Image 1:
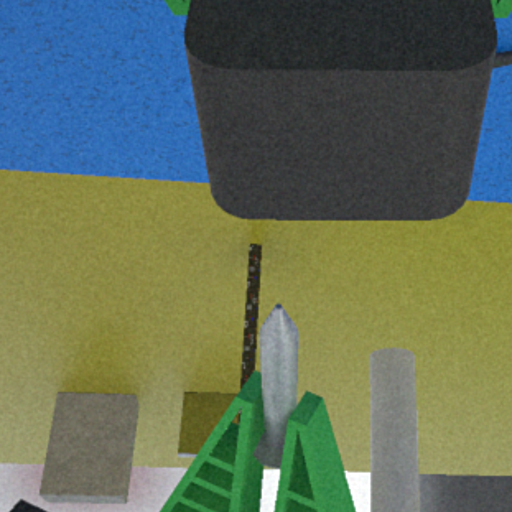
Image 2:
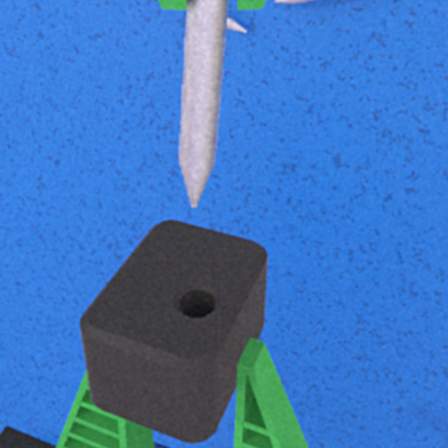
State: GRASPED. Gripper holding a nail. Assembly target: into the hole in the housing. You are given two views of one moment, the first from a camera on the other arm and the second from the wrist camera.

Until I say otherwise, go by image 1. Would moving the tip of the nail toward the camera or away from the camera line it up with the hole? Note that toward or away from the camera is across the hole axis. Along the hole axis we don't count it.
Away
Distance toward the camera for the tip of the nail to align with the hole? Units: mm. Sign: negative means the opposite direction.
-5.9
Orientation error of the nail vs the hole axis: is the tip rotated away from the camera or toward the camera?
Toward
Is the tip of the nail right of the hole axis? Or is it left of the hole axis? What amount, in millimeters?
3.4 mm left
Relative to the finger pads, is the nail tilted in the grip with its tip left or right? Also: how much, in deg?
4.2 deg right
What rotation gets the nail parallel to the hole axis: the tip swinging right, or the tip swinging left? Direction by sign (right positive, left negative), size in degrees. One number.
-2.3
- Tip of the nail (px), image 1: [278, 306]
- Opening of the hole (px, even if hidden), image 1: [292, 128]
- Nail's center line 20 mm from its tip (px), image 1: [279, 369]
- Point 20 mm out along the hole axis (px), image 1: [299, 236]
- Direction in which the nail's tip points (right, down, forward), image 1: [0.06, -0.60, -0.80]
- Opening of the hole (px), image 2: [197, 300]
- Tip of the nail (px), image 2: [193, 206]
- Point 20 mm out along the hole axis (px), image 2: [195, 215]
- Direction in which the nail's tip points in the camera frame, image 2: [-0.08, 0.89, 0.46]
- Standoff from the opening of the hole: 27.1 mm
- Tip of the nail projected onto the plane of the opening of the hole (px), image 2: [196, 328]
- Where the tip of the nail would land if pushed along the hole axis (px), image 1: [264, 169]
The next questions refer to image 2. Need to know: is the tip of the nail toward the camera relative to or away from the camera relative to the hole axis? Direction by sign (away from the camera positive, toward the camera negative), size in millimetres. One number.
-6.8
